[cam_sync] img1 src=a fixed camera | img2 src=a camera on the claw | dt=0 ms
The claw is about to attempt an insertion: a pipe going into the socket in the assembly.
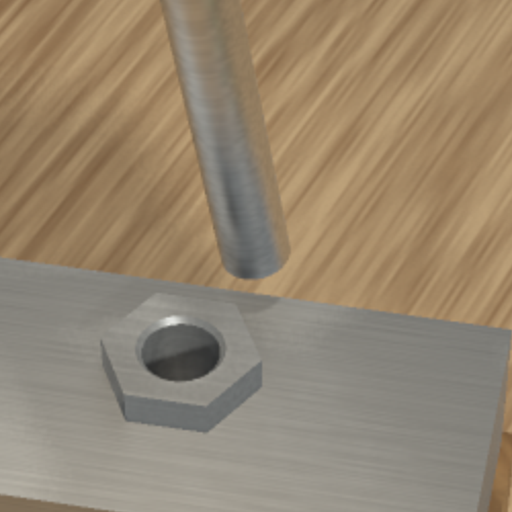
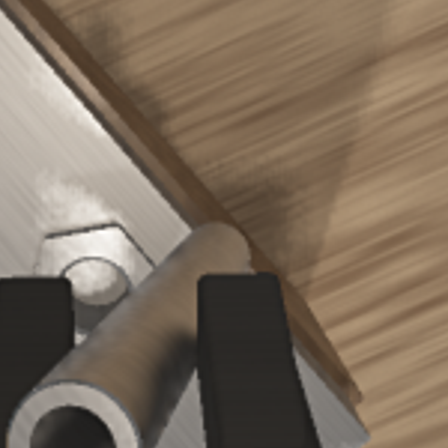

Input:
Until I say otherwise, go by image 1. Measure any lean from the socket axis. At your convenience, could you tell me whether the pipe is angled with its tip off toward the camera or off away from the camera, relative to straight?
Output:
Away
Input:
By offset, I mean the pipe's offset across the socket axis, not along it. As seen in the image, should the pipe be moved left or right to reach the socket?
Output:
Left
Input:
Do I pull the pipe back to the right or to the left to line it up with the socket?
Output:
left
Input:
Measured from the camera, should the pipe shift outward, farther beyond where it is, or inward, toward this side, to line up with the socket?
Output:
Inward
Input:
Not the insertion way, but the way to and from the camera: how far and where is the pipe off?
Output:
16.5 mm too far from the camera
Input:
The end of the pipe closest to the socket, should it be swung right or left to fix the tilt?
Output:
It should be swung left.
